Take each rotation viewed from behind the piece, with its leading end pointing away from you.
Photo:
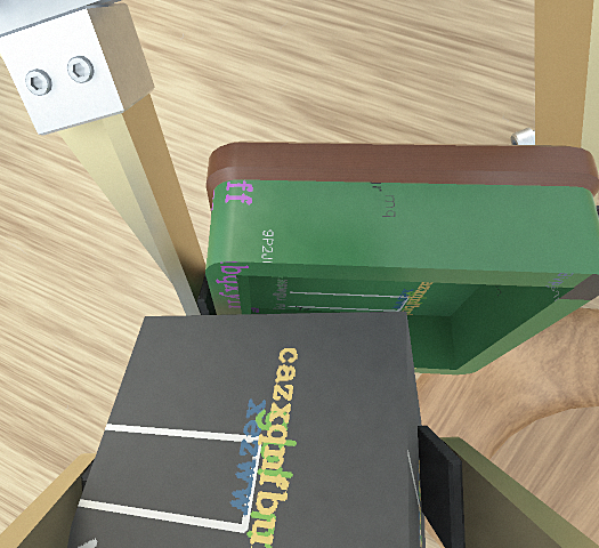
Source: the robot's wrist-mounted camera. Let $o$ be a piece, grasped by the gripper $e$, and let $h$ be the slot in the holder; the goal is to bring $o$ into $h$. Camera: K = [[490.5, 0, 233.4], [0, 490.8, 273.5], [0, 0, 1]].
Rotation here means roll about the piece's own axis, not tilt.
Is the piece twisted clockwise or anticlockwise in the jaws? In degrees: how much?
15° anticlockwise

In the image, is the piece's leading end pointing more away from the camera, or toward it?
away
